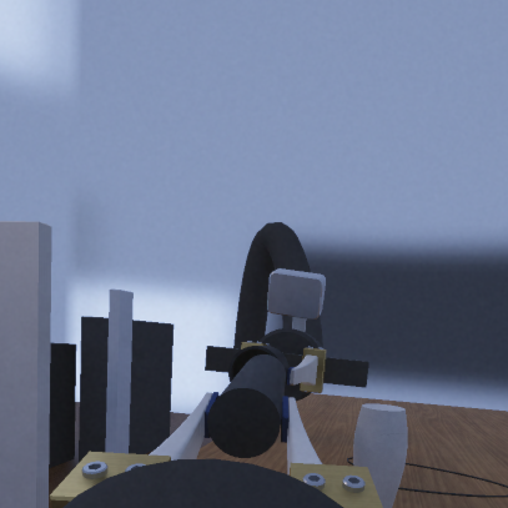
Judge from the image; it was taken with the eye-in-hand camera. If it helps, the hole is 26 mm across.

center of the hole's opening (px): [255, 373]
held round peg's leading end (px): [264, 376]
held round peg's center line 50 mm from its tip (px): [255, 395]
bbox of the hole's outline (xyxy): [232, 350, 277, 396]
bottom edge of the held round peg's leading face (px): [264, 397]
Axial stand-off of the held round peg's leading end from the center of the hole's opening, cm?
Can't tell exactly when looking along the axis: about 0.00 to 2.50 cm. A look from the side would help.
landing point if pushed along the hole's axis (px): [266, 375]
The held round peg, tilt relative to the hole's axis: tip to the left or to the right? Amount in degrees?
left, 8 degrees
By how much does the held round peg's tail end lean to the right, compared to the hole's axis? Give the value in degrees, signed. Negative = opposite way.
8
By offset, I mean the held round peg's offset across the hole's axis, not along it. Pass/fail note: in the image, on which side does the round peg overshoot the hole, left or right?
Right
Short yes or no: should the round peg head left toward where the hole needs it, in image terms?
Yes
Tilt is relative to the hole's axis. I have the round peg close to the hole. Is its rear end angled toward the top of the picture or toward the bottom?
Bottom
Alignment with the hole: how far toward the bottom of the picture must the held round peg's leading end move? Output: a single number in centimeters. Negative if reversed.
-0.10
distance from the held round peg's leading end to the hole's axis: 0.65 cm
